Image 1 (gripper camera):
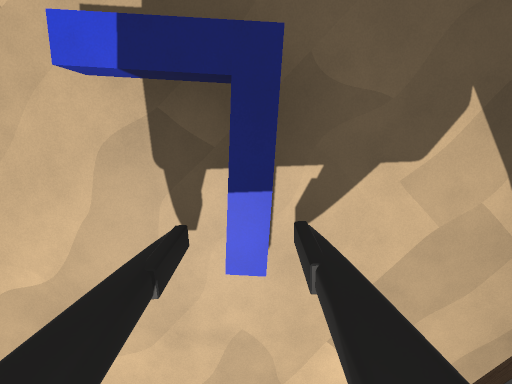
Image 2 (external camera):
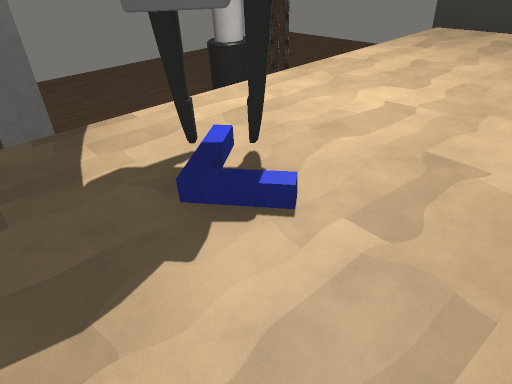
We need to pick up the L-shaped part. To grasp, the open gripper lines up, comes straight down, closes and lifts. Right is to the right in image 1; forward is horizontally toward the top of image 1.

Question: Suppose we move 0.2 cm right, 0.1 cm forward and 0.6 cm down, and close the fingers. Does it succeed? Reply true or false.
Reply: true

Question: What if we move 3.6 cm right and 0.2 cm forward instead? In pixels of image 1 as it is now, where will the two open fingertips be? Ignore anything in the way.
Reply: [262, 233] and [368, 229]

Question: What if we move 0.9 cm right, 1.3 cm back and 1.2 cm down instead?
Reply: [212, 249] and [307, 246]
